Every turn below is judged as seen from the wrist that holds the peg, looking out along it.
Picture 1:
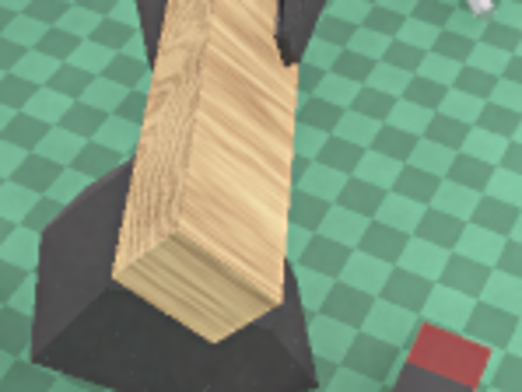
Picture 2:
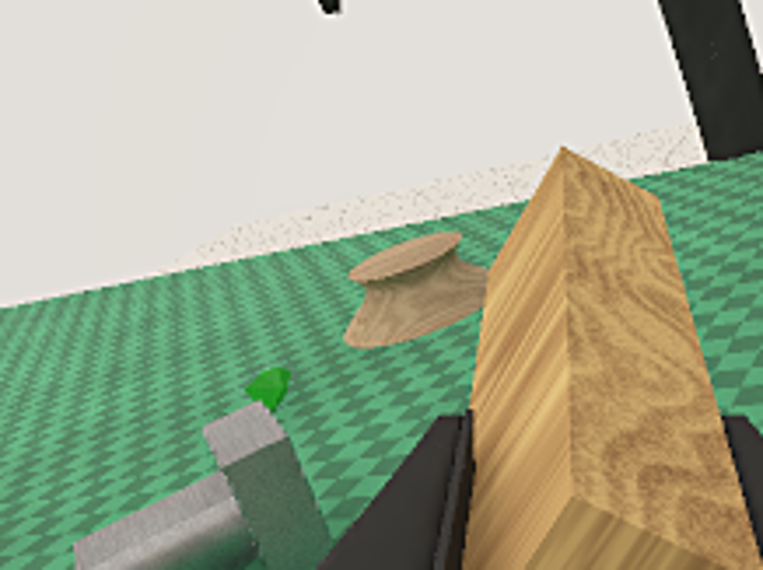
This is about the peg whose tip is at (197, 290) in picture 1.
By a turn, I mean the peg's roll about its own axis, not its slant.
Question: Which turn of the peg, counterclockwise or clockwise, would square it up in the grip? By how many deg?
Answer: Counterclockwise, 29 degrees
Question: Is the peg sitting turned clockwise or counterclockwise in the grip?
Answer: Clockwise
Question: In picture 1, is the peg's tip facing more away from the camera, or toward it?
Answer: Toward
